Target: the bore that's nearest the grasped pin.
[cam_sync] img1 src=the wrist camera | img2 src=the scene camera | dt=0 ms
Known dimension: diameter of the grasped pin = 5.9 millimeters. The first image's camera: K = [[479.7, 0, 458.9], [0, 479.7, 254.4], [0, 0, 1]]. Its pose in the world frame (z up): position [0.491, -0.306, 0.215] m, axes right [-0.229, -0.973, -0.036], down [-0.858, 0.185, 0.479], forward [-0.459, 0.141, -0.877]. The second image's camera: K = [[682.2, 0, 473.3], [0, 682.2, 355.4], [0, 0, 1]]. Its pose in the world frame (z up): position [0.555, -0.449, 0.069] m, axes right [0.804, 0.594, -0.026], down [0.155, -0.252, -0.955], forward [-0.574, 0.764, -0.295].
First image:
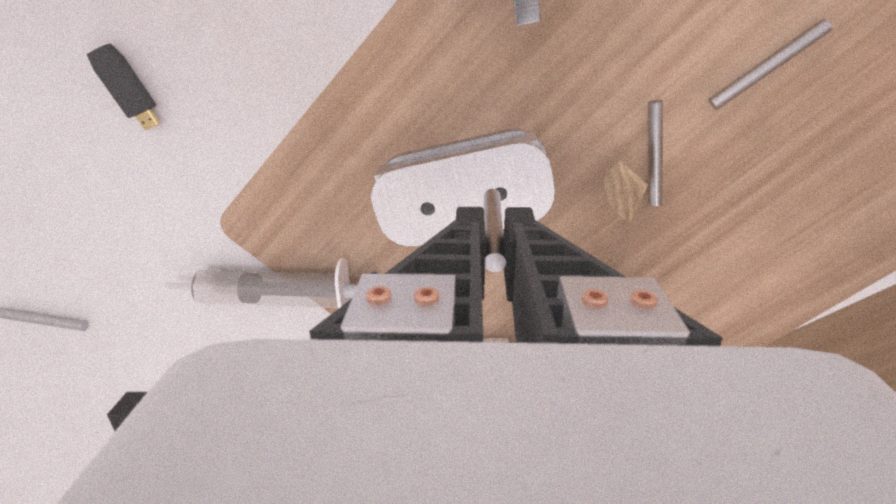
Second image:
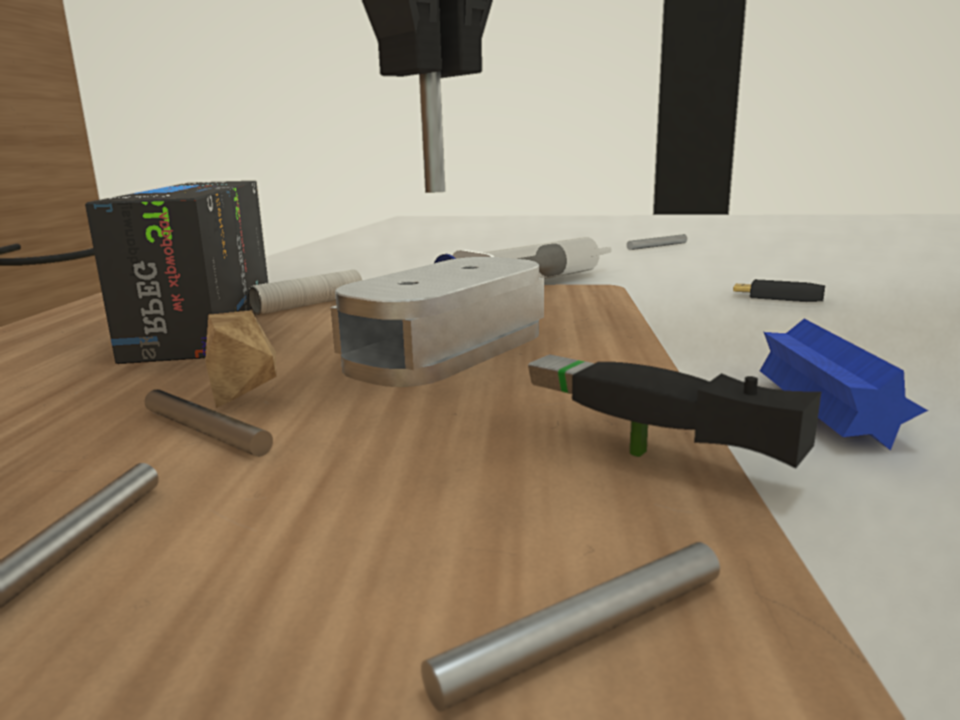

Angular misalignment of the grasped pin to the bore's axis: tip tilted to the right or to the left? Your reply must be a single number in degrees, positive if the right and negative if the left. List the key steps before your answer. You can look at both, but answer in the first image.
Tip at (491, 196)
30 mm back along its center line: (493, 235)
If it were straight, that would be at (494, 233)
The difference has a component of 0.7 px to the left
At about 3.36 px/mm, that's 0.7 / 3.36 = 0.2 mm
Its back end leans asin(0.2 / 30) = 0° that way
So: 0
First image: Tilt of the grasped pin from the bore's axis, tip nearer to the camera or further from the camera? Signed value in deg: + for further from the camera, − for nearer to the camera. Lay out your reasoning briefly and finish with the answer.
If it were straight, the grasped pin would be seen about 22° from end-on
It's seen about 23° from end-on
Its back end leans 23 - 22 = 1° further from the camera, so its tip points nearer to the camera
So: -1
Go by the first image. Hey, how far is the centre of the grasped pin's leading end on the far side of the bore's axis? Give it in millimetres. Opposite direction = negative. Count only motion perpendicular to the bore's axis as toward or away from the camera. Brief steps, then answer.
The first image: tip at (491, 196), bore at (500, 194)
The second image: tip at (435, 192), bore at (408, 283)
Let g be the gap along the axis, d the offset away from the first image's camera, and s the offset to the right in the first image
s ≈ -3.1 mm
In the first image it looks 0.3 mm out along the axis: 0.37 g + 0.93 d + 0.02 s = 0.3
In the second image it looks 25.1 mm out along the axis: 0.98 g + 0.14 d - 0.12 s = 25.1
Solving: g = 26.7 mm, d = -10.2 mm
So: -10.2
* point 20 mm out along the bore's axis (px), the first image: (502, 214)
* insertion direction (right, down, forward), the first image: [0.04, -0.48, 0.88]
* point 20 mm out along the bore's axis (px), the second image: (404, 215)
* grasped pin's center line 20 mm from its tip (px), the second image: (431, 117)
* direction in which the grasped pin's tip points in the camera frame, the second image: [0.03, 0.96, 0.28]
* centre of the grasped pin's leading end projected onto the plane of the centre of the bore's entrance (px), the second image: (439, 285)
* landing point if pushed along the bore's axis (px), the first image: (490, 171)
